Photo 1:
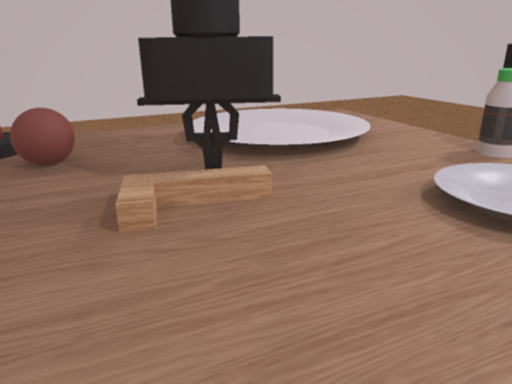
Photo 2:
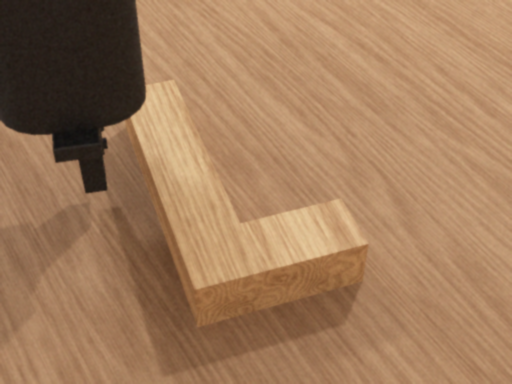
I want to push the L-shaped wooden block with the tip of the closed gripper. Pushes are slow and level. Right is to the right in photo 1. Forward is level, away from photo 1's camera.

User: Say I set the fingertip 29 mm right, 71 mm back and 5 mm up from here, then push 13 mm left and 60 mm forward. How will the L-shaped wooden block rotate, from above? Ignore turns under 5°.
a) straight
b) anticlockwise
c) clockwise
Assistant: b
